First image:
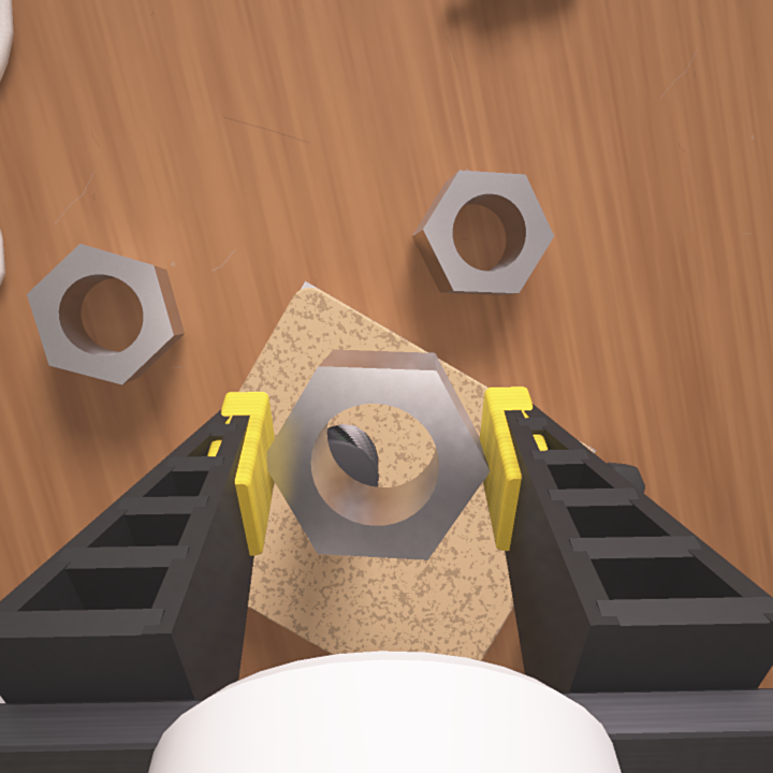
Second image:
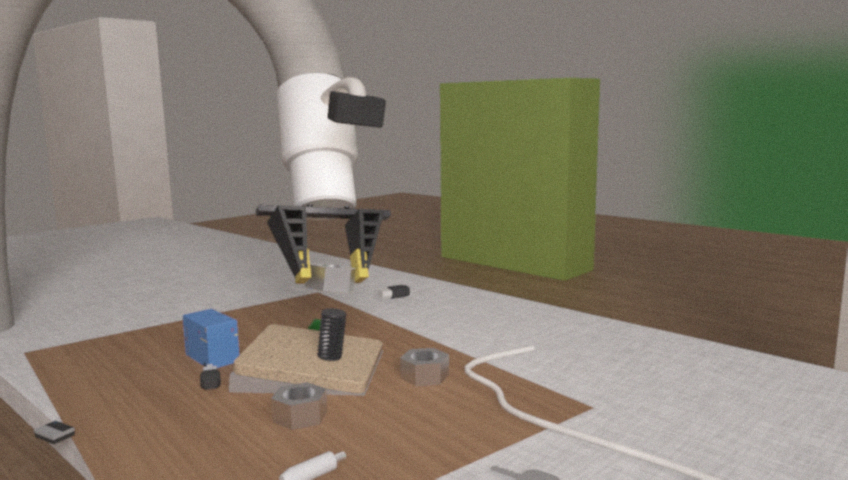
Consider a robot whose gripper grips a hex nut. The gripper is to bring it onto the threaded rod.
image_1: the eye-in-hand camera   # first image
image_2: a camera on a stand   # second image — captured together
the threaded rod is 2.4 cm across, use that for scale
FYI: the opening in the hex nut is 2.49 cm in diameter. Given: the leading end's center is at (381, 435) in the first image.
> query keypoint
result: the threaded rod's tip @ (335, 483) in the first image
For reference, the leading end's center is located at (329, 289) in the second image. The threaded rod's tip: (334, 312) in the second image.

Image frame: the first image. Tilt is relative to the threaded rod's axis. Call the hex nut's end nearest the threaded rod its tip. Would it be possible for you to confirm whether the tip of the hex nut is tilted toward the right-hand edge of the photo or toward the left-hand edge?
It is tilted toward the right-hand edge.

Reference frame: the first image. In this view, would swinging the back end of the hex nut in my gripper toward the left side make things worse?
Yes

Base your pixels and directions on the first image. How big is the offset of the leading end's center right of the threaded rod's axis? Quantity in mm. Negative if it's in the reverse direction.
12.2

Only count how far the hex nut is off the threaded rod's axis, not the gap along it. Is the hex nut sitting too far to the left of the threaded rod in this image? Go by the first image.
No
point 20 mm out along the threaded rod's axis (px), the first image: (330, 500)

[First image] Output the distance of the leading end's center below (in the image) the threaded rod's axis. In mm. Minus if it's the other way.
-16.3

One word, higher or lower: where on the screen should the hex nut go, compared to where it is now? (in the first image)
lower

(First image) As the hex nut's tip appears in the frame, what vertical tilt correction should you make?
Tip tilted down
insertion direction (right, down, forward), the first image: [-0.01, -0.04, 1.00]
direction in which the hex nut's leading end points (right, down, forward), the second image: [-0.12, 0.99, 0.02]
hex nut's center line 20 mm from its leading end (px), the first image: (374, 465)
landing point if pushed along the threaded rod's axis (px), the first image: (380, 423)
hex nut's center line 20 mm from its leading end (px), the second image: (332, 266)
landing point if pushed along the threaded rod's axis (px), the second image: (326, 318)
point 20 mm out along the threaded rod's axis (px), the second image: (336, 291)

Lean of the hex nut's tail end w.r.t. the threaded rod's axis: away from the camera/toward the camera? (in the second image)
away

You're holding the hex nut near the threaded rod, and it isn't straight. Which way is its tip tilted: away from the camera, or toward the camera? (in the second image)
toward
